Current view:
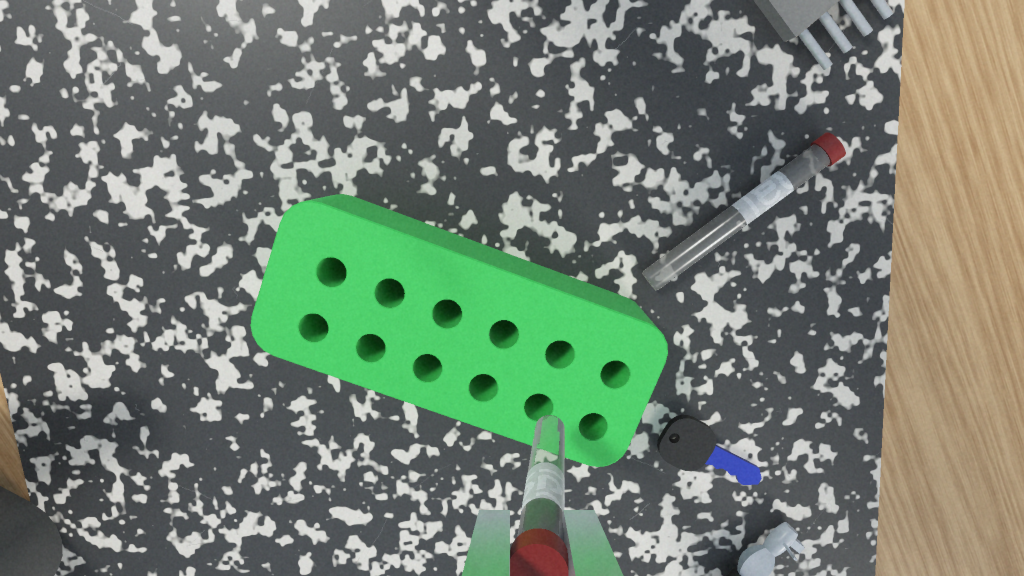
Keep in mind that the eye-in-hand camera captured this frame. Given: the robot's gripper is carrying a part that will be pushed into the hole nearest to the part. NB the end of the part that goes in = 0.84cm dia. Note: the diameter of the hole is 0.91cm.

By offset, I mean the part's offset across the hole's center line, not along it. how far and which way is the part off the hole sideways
2.6 mm right
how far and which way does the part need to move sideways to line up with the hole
2.6 mm left
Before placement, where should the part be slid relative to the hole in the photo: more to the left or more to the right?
It should be slid more to the left.
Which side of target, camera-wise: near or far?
Near.
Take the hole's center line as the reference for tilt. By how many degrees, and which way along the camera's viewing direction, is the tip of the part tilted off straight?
6.8° away from the camera
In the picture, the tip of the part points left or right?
right
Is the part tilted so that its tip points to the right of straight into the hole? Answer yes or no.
yes
